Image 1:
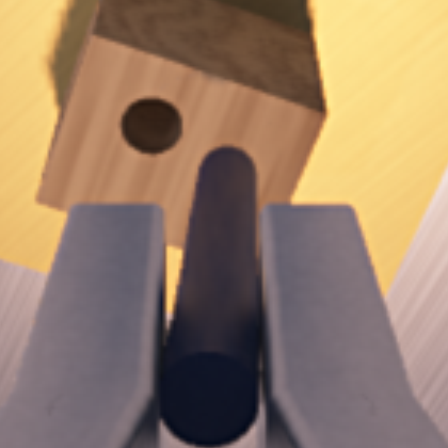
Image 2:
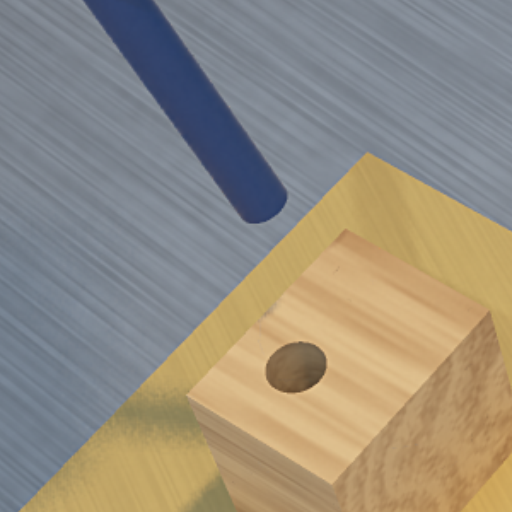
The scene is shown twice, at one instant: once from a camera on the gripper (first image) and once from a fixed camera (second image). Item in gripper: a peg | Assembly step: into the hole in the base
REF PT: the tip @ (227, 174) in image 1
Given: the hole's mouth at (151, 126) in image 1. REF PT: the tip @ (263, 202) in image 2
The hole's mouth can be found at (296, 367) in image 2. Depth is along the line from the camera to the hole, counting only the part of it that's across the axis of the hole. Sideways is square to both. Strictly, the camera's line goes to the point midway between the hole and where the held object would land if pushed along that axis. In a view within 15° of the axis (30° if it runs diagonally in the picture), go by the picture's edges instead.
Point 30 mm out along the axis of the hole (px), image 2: (243, 227)
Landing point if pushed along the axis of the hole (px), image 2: (299, 303)
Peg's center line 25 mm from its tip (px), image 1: (223, 225)
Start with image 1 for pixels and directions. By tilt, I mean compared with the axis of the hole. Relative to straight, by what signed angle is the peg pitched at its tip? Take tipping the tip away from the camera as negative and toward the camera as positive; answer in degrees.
-14°
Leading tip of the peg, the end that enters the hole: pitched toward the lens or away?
Away
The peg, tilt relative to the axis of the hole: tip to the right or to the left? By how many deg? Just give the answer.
2° right
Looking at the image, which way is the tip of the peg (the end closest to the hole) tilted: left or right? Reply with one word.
right
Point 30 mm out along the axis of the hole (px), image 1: (139, 233)
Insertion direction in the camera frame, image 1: [0.01, -0.53, 0.85]
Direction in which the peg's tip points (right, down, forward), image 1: [0.03, -0.32, 0.95]
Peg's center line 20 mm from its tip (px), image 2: (189, 99)
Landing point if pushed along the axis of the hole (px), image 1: (227, 102)
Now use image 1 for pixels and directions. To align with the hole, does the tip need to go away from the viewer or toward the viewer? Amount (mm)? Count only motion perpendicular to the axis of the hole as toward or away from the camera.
3.8 mm away
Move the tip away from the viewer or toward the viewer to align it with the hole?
Away
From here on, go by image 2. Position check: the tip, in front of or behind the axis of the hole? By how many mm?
9.6 mm behind
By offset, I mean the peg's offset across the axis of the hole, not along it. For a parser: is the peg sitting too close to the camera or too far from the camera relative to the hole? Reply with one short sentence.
It is too far from the camera.
